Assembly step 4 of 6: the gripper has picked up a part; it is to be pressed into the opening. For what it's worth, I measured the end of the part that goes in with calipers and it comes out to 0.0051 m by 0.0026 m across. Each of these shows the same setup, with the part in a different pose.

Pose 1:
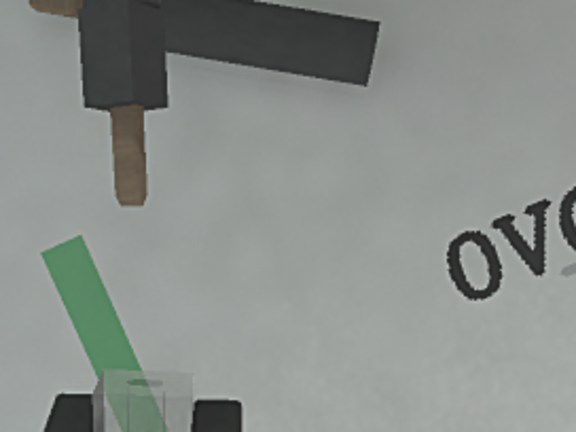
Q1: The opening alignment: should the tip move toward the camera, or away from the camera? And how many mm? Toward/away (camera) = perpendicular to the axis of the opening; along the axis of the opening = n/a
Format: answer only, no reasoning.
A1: 1.1 mm away
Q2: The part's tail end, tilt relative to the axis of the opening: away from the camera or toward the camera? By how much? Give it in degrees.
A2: 9° away
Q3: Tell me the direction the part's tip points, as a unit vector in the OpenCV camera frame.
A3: [0.03, 0.97, 0.22]

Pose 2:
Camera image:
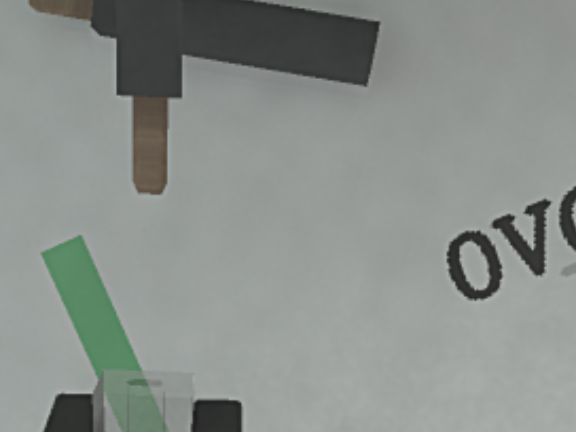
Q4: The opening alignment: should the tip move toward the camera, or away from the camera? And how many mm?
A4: 3.7 mm toward
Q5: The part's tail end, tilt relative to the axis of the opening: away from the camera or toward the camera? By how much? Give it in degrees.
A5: 0°
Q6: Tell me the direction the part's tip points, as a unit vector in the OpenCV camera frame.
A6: [-0.04, 0.93, 0.36]

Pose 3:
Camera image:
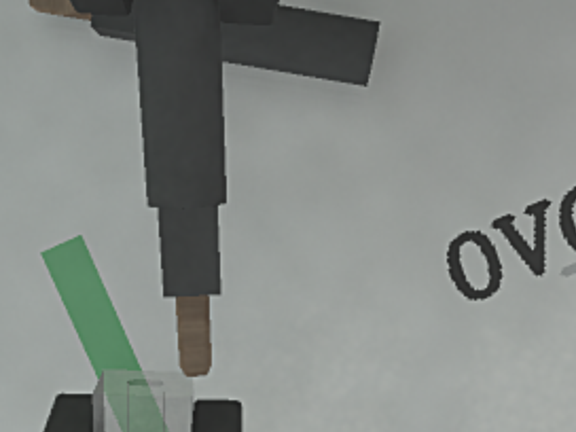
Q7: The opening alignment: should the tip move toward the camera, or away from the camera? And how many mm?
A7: 0.6 mm away
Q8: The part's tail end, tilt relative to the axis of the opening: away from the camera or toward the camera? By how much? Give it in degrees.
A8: 0°
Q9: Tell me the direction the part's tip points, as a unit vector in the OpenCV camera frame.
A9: [0.03, 0.93, 0.37]

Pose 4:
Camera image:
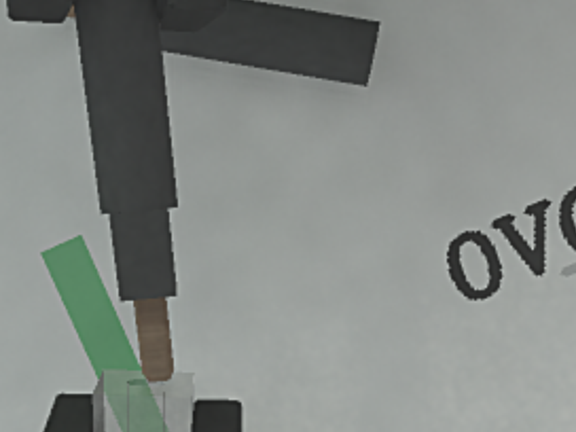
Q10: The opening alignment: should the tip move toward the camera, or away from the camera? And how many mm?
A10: 0.1 mm toward
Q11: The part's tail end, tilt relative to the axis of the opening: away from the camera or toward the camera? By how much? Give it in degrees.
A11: 5° away
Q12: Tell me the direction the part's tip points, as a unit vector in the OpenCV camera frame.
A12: [0.09, 0.95, 0.29]

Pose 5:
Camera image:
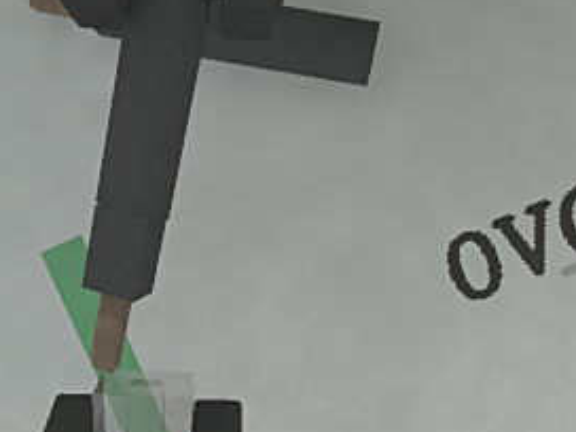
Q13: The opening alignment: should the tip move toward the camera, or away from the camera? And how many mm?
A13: 5.4 mm toward
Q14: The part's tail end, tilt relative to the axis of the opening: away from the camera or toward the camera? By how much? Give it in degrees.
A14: 3° toward
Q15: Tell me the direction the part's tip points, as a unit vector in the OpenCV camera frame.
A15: [-0.23, 0.89, 0.39]
